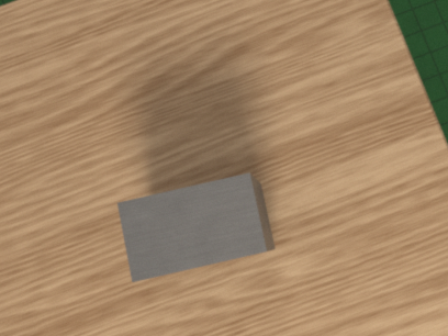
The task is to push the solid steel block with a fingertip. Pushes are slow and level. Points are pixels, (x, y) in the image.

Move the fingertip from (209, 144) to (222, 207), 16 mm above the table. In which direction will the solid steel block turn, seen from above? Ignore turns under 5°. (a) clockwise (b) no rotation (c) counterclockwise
a
